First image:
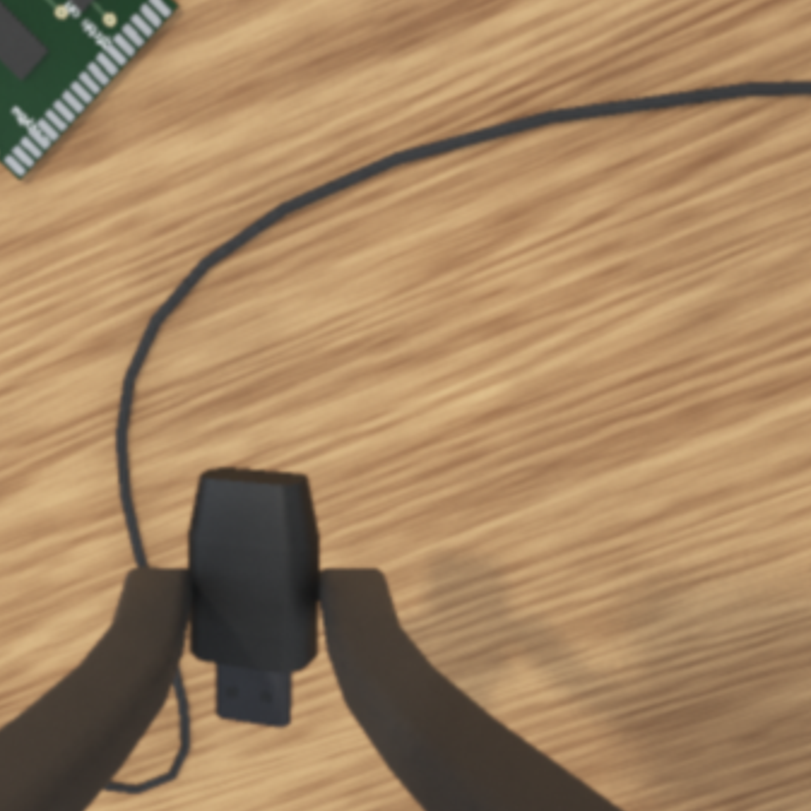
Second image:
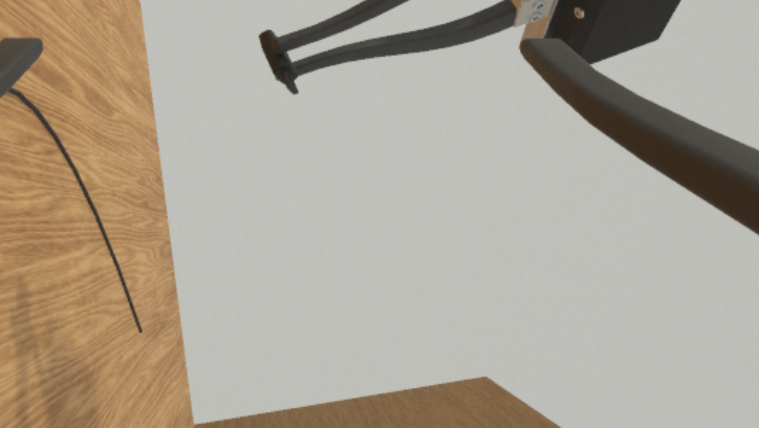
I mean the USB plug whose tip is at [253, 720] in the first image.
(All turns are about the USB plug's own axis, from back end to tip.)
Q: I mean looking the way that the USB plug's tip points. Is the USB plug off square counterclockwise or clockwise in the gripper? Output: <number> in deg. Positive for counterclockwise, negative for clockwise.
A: -21

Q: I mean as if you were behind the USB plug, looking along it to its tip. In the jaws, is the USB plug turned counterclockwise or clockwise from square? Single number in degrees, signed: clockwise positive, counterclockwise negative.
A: 21
